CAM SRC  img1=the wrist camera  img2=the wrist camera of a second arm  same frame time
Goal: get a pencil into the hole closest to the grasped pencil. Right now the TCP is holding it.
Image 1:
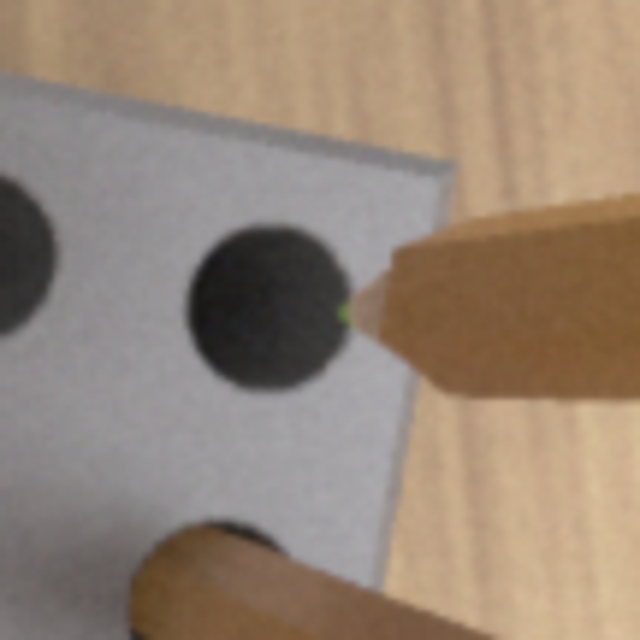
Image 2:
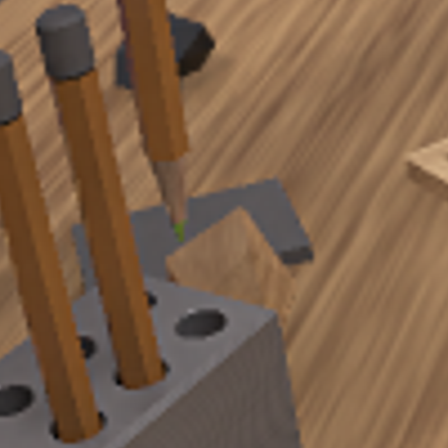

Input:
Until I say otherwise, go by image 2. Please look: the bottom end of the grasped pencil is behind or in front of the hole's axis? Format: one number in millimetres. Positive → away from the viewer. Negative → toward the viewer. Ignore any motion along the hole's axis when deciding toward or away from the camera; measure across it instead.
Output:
0.2
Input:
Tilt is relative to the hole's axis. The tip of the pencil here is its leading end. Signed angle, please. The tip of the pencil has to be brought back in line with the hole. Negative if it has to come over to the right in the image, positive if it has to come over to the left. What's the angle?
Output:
-2°
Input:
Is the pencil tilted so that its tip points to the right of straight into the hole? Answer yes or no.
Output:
no
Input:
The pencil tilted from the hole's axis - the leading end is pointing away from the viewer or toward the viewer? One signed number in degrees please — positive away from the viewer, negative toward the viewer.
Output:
-1
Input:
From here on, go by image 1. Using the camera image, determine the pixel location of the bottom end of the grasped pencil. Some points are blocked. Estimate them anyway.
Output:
[348, 313]
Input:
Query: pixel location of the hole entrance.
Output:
[270, 308]
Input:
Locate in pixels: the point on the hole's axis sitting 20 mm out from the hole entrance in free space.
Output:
[365, 314]
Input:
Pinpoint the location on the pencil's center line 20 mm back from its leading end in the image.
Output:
[472, 306]
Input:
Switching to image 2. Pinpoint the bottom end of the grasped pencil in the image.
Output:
[181, 241]
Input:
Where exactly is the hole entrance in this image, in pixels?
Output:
[200, 323]
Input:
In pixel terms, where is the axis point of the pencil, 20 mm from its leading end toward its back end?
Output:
[165, 144]
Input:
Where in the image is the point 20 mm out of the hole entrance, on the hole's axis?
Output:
[181, 232]
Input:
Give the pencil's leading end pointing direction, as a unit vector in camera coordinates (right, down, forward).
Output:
[0.14, 0.88, 0.46]
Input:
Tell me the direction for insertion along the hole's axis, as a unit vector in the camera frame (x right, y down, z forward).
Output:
[0.16, 0.86, 0.48]
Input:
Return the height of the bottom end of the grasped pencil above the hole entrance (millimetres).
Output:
18.0
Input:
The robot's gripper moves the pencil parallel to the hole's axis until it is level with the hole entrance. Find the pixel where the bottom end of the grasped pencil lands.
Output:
[198, 323]
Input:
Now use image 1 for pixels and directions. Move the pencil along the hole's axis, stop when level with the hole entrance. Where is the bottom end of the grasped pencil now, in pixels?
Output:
[264, 308]
